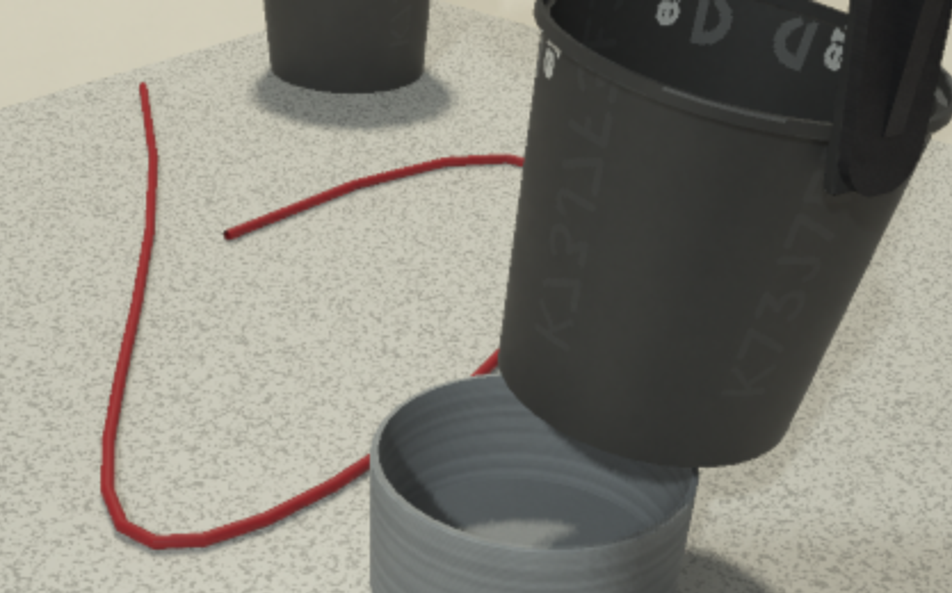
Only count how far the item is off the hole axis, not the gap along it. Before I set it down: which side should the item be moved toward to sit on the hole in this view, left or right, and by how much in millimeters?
Left, 17.4 millimeters
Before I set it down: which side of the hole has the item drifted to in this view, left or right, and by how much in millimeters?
Right, 17.4 millimeters
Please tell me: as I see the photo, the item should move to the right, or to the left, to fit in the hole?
To the left
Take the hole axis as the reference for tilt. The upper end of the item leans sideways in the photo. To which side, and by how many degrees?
Right, 7°
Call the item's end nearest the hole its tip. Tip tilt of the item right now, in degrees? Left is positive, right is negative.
+7°
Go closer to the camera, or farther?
Closer.
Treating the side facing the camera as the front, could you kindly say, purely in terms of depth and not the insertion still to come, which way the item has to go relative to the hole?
Toward the front
